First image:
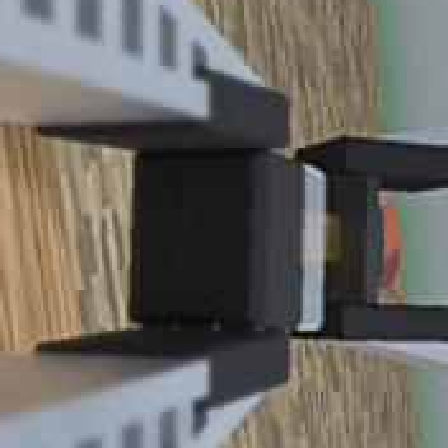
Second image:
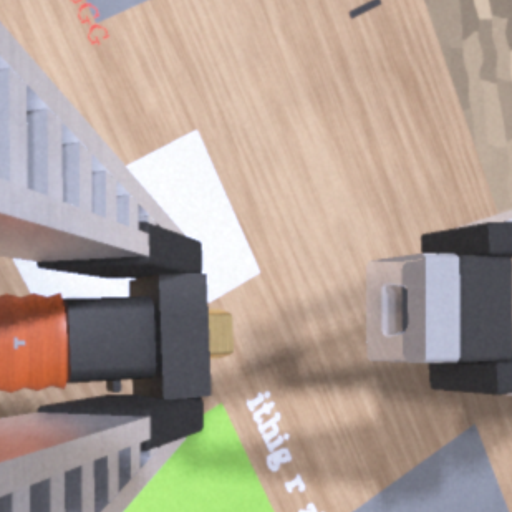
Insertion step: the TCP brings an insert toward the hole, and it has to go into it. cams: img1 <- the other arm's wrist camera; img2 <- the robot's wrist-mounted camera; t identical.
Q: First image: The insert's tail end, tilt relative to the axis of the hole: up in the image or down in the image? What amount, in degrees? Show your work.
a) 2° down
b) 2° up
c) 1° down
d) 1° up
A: Leading end at [310, 236]
50 mm back along its center line: [381, 247]
If it were straight, that would be at [382, 255]
The difference has a component of 8.1 px up in the image
At about 4.82 px/mm, that's 8.1 / 4.82 = 1.7 mm
Its tail end leans asin(1.7 / 50) = 2° that way, so its leading end points down in the image
Answer: b
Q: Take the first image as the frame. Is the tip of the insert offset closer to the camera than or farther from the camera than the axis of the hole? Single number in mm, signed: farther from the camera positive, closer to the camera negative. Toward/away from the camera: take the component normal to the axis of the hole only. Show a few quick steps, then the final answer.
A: The first image: leading end at [310, 236], hole at [260, 249]
The second image: leading end at [225, 333], hole at [394, 309]
Let g be the gap along the axis, d the offset away from the first image's camera, and s the offset downward in the first image
s ≈ -3.7 mm
In the first image it looks 7.8 mm out along the axis: 0.34 g - 0.94 d - 0.03 s = 7.8
In the second image it looks 30.8 mm out along the axis: 0.76 g + 0.63 d + 0.17 s = 30.8
Solving: g = 37.0 mm, d = 5.2 mm
Answer: 5.2
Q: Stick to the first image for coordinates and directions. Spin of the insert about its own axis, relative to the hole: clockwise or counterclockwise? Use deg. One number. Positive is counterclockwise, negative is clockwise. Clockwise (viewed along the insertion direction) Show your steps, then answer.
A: Across its leading end, its midline runs from [310, 263] to [310, 209]
Matched to the hole, that would run from [310, 263] to [310, 209]
So it's rolled about 0°
Answer: 0
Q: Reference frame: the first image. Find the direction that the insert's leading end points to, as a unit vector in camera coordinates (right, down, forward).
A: [-0.38, -0.04, -0.92]
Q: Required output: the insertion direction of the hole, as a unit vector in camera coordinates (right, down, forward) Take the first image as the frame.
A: [-0.38, -0.08, -0.92]
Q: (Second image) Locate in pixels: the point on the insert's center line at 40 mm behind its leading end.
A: [22, 342]
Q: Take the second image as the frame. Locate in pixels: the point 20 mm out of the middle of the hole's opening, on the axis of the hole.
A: [312, 308]
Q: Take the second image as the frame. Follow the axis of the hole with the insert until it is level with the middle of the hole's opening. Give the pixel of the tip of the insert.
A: [380, 332]
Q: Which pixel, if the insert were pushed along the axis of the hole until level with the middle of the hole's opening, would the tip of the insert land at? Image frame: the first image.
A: [231, 215]
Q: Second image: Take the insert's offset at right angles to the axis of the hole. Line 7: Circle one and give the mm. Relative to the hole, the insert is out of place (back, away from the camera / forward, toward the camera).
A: Back, away from the camera, 4.3 mm
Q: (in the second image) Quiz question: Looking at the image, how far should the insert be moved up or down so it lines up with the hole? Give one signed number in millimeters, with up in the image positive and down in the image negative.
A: +4.8 mm
